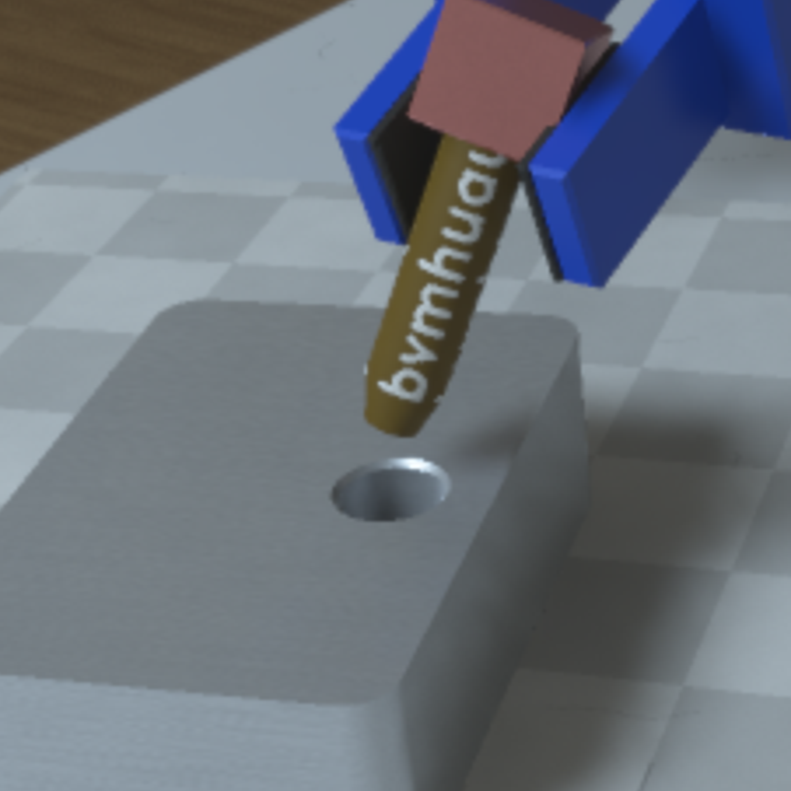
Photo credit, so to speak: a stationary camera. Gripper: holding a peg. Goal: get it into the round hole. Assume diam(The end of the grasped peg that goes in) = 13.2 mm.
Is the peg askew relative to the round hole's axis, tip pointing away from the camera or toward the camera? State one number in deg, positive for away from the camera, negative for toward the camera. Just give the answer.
-7

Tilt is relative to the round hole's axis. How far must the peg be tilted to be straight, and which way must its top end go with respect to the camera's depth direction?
7 degrees, top end toward the camera

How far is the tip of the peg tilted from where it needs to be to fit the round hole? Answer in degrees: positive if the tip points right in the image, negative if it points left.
-25°

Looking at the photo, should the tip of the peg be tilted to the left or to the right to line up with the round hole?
To the right.

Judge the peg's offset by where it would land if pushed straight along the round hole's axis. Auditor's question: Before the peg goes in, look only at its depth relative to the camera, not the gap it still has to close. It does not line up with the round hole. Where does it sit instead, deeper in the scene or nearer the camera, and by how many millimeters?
Deeper in the scene, 1.9 mm

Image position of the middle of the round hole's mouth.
[390, 489]

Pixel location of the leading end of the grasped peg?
[391, 424]

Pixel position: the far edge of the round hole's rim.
[387, 462]

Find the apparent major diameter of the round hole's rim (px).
107 px

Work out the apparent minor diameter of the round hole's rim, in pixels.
55 px

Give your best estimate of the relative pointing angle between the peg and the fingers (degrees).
53°

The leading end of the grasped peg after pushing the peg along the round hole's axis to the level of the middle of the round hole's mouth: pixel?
[398, 482]
